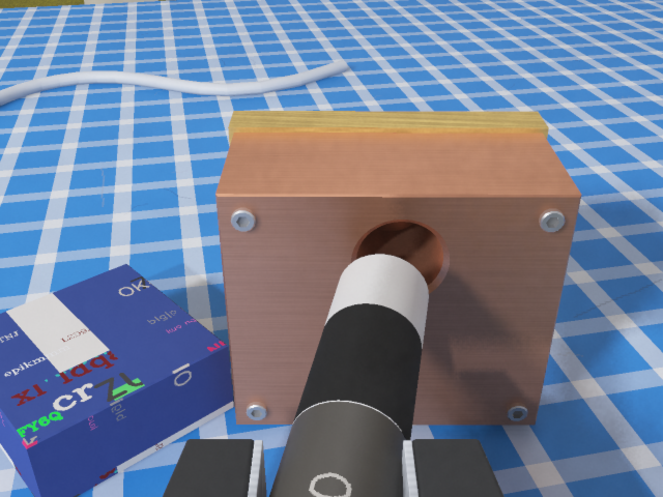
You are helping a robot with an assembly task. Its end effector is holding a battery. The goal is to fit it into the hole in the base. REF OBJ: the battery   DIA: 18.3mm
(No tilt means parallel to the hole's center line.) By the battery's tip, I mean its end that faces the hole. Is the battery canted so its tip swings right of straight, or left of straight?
Right
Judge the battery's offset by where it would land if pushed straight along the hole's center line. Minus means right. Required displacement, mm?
-4.3 mm
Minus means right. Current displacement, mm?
4.3 mm
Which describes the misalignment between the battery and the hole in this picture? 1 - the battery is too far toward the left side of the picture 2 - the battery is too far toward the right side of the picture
1
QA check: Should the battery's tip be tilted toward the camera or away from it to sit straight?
The tip should be tilted 2° toward the camera.
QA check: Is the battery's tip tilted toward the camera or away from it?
The tip is tilted 2° away from the camera.
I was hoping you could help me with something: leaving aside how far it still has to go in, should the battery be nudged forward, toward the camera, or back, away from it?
back
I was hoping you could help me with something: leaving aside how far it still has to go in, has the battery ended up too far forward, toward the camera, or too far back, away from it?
forward
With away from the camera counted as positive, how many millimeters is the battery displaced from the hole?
-1.0 mm
